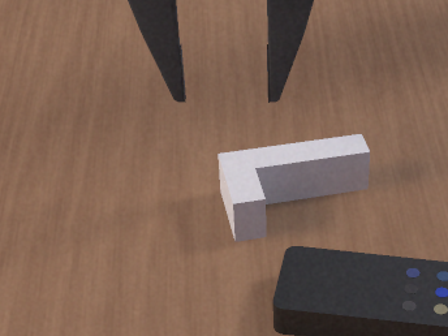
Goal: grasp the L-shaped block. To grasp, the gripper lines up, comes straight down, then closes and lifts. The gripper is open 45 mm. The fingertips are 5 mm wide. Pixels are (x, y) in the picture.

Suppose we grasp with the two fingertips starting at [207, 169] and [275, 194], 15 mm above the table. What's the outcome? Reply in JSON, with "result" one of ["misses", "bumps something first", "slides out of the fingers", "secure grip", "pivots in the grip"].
{"result": "secure grip"}
